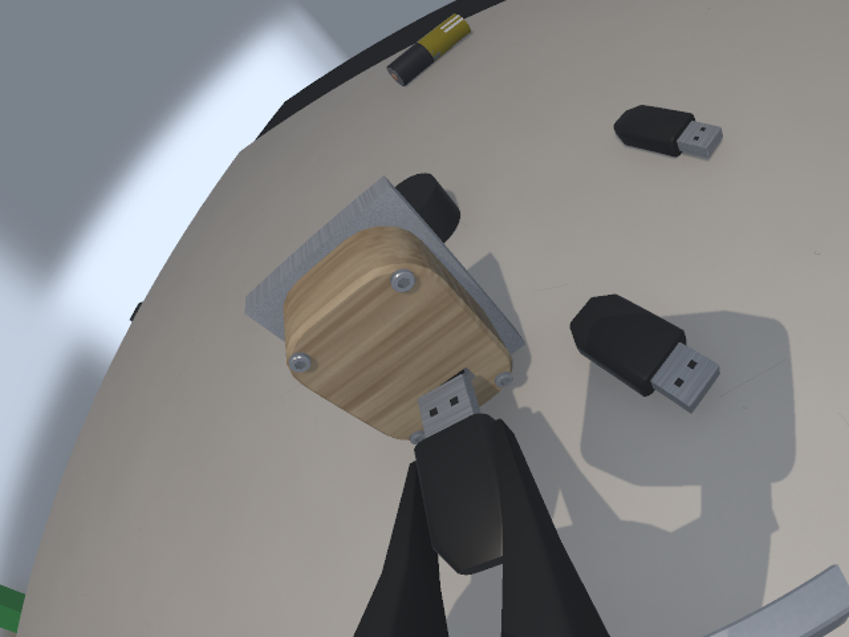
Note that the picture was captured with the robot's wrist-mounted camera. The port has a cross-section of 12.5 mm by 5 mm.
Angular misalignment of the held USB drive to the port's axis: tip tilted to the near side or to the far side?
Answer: near side
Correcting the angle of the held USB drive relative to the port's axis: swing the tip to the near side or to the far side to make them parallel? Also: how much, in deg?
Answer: 3 degrees to the far side
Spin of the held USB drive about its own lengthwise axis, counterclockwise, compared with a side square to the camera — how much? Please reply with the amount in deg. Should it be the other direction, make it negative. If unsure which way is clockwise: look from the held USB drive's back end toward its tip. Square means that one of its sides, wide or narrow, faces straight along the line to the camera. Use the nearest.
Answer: 25
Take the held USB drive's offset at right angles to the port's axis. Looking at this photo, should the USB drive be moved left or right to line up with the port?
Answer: It should be moved right.
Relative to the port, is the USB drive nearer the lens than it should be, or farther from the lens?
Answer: Nearer
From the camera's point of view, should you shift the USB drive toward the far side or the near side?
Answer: The far side
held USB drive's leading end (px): (444, 390)
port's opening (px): (450, 386)
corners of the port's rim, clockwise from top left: (423, 396), (466, 366), (476, 376), (435, 405)
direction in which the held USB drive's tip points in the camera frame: [-0.17, -0.69, 0.71]
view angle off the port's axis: 51 degrees
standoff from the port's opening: 0.005 m
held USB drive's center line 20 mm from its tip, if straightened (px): (474, 462)
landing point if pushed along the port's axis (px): (438, 375)
